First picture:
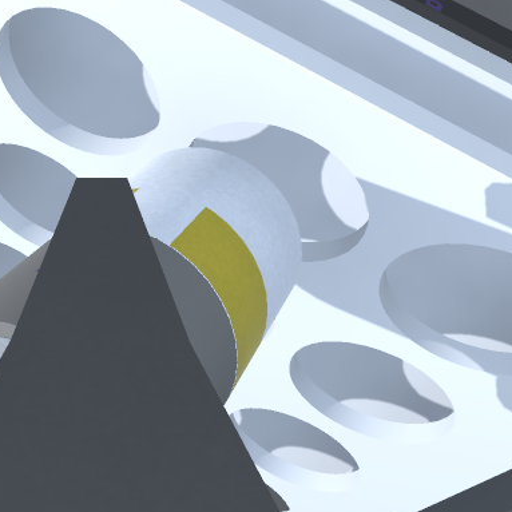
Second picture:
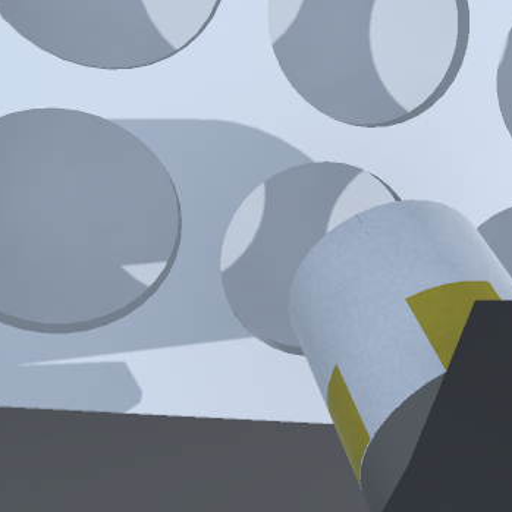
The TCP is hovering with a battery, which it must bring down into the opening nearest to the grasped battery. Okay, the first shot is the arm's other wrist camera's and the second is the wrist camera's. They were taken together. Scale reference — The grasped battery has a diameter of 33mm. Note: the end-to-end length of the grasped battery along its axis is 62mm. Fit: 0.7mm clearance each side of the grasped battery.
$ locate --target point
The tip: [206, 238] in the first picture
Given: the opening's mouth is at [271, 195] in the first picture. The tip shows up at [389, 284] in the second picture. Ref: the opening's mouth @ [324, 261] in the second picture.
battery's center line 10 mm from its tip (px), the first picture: [184, 262]
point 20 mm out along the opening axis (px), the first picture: [231, 279]
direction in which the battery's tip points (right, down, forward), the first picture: [0.46, -0.31, 0.83]
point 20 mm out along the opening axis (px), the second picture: [358, 293]
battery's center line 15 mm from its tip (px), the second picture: [424, 347]
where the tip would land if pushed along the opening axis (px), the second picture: [361, 262]
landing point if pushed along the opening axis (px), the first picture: [236, 179]

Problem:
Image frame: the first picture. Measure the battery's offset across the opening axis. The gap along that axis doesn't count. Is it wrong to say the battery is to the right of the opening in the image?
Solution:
Yes

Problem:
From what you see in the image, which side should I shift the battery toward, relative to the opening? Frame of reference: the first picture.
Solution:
The right

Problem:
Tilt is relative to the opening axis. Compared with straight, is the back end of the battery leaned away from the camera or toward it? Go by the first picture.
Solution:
Toward the camera

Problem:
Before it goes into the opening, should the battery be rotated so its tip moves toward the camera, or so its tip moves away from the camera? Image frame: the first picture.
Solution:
It should be rotated so its tip moves toward the camera.

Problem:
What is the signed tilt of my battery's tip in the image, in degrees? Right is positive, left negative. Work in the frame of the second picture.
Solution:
-2°

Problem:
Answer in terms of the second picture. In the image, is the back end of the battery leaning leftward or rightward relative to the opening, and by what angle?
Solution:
Rightward, 2°
